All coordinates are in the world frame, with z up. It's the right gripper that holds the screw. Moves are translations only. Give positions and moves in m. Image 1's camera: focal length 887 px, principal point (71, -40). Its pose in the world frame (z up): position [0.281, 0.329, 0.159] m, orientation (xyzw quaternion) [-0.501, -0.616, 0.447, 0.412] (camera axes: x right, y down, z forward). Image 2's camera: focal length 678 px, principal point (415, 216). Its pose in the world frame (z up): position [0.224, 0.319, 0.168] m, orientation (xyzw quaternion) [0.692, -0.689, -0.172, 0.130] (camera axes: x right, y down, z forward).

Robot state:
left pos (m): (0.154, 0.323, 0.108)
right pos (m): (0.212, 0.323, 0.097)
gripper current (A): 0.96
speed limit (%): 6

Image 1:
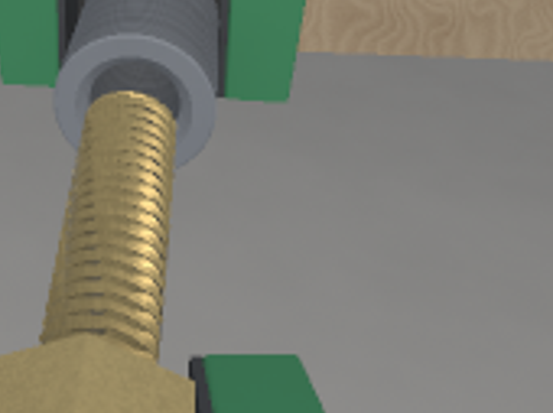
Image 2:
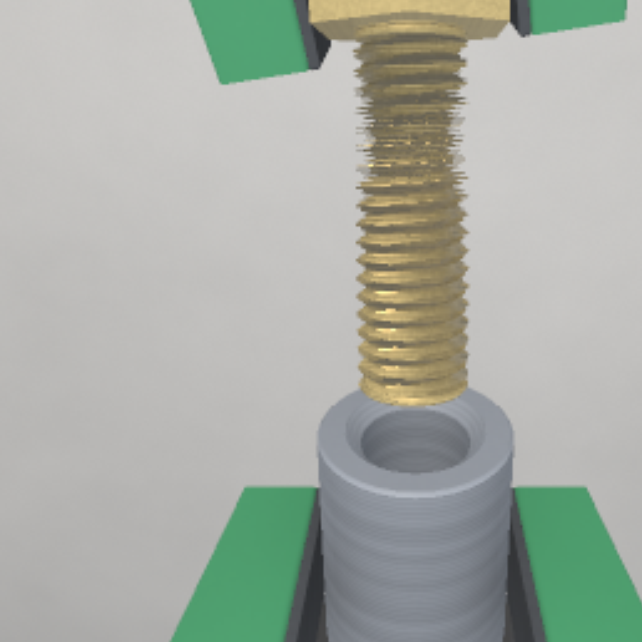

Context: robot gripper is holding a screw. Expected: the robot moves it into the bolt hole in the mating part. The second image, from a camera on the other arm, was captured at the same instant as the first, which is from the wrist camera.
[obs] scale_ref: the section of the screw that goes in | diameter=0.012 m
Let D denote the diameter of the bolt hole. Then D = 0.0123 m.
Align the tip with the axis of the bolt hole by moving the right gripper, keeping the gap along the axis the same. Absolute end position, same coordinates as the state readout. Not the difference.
(0.212, 0.323, 0.096)
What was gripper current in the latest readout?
0.96 A
